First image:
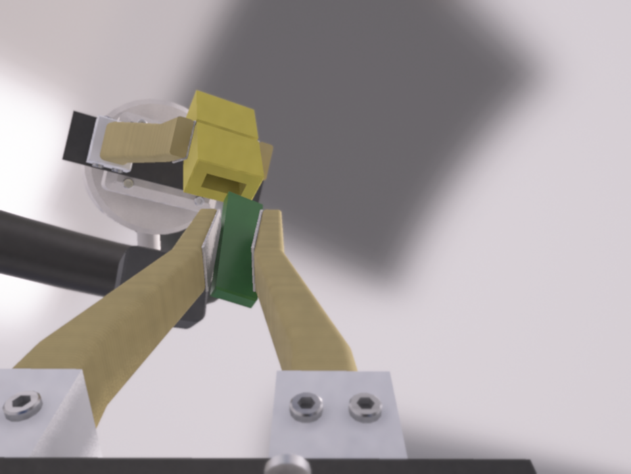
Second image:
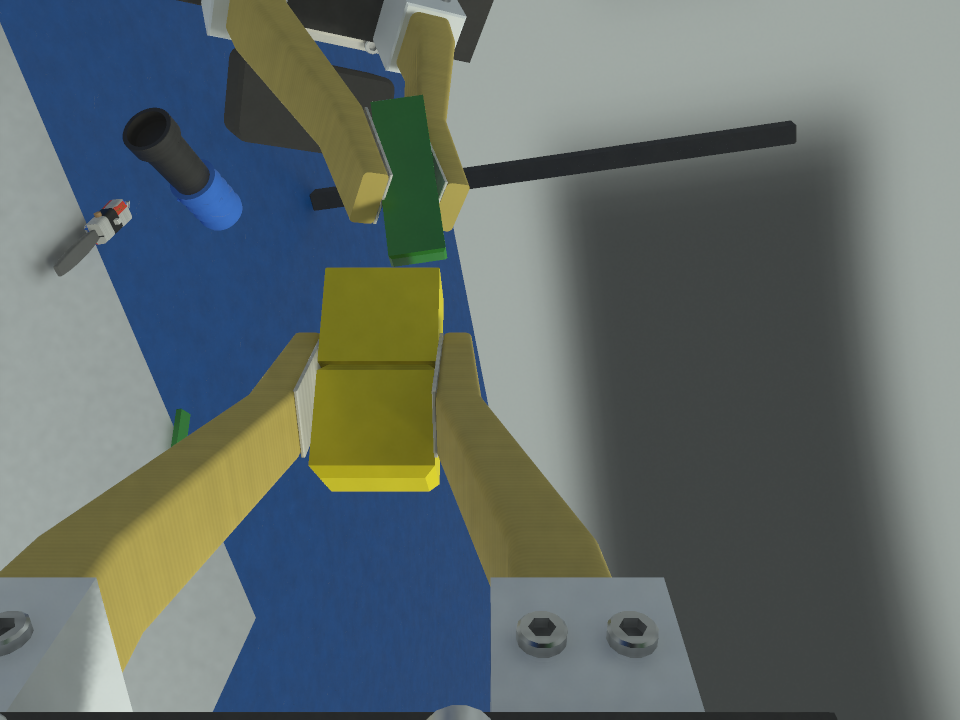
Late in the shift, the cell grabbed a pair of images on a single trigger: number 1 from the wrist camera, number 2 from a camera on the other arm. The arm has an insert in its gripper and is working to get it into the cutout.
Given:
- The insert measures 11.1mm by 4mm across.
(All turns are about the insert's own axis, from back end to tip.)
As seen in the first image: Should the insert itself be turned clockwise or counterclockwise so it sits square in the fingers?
Counterclockwise
